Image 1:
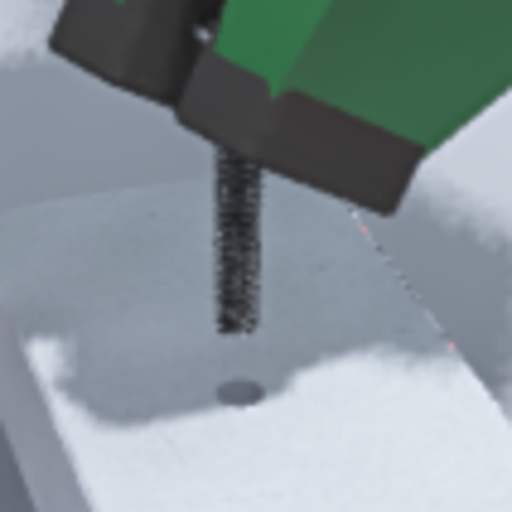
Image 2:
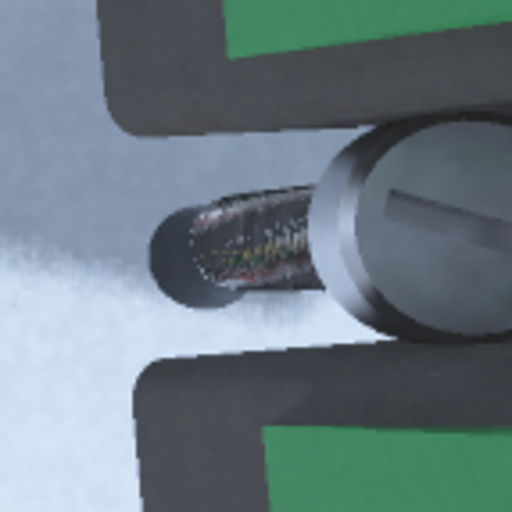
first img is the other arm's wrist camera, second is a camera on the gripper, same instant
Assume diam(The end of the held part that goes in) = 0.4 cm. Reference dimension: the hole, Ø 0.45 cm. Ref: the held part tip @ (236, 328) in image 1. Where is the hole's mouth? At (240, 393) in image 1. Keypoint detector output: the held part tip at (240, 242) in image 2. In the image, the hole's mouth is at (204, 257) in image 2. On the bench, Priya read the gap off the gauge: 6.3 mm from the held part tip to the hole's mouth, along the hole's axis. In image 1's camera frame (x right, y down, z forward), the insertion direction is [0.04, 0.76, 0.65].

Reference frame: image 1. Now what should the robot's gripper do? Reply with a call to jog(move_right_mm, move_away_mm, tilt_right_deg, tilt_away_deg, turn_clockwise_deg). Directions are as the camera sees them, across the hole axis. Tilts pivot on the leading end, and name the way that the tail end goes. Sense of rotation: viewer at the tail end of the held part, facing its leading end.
jog(0.3, -0.4, -1, -1, 0)
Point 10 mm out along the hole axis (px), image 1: (240, 292)
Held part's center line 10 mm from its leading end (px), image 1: (237, 221)
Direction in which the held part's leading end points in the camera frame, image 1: [0.03, 0.77, 0.64]
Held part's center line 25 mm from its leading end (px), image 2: (449, 228)
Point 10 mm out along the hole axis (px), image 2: (265, 254)
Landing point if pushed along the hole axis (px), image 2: (203, 245)
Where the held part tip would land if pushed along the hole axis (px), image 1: (236, 390)
